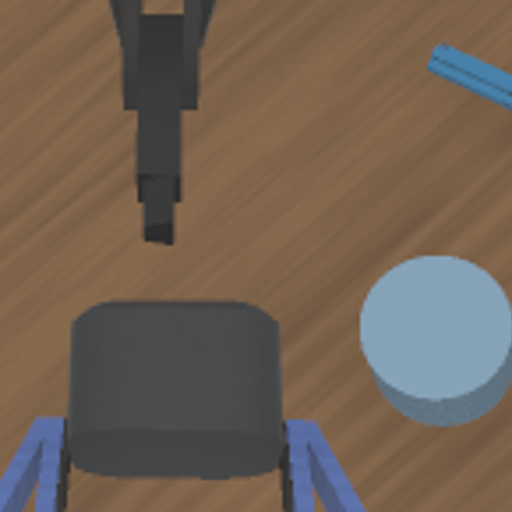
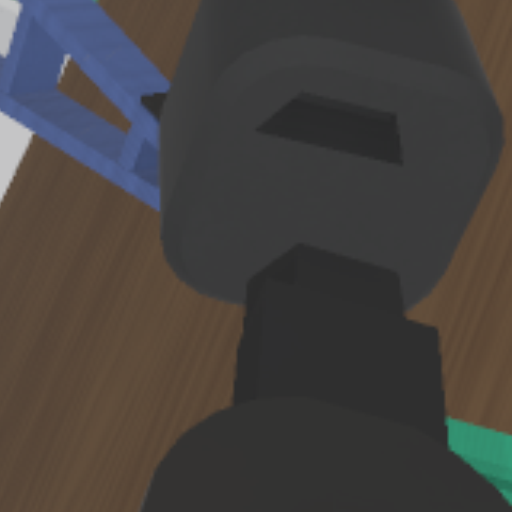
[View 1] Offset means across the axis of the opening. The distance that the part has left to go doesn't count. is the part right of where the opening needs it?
yes
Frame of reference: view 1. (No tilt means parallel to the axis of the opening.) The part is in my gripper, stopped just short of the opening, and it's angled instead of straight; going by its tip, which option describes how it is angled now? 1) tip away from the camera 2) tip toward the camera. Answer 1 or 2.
1
